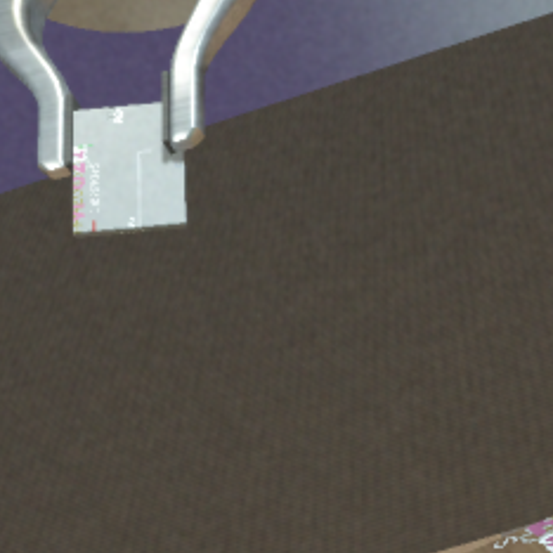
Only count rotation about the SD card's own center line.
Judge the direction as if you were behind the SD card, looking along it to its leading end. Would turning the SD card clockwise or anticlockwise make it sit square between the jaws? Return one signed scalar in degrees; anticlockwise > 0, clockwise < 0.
-13
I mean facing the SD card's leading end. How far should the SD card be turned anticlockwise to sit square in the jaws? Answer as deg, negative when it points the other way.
13
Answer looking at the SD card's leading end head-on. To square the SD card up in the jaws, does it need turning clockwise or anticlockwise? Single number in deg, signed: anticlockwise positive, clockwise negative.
13
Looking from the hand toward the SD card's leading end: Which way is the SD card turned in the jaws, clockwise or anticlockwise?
Anticlockwise
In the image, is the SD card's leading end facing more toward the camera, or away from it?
Toward
